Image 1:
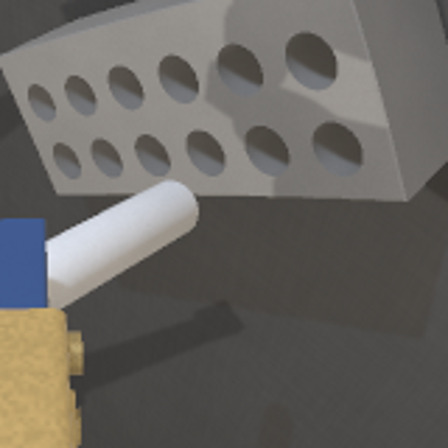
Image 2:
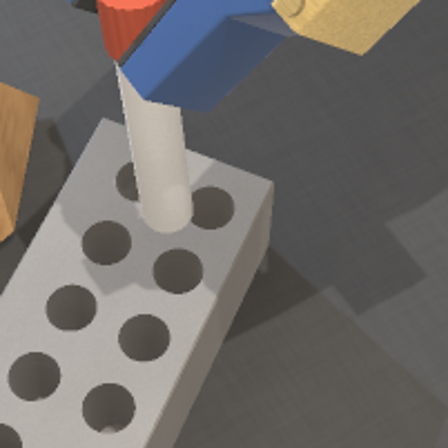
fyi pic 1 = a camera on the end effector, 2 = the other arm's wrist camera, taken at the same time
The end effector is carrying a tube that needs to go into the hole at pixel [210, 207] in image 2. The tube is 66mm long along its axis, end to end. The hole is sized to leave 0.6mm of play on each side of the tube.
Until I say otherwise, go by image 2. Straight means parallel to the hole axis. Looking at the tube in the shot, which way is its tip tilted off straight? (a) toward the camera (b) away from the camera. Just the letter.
a

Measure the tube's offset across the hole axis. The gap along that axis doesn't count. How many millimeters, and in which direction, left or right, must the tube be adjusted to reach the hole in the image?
10.1 mm, right

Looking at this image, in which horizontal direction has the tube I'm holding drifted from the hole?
To the left.

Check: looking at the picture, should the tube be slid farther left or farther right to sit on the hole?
Farther right

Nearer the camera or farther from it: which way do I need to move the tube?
Farther from it.

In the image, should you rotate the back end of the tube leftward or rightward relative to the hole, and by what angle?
Rightward, 4.0°

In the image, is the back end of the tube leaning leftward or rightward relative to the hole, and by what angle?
Leftward, 4.0°

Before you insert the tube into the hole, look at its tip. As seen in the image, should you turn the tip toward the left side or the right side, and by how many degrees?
The left side, 4.0 degrees
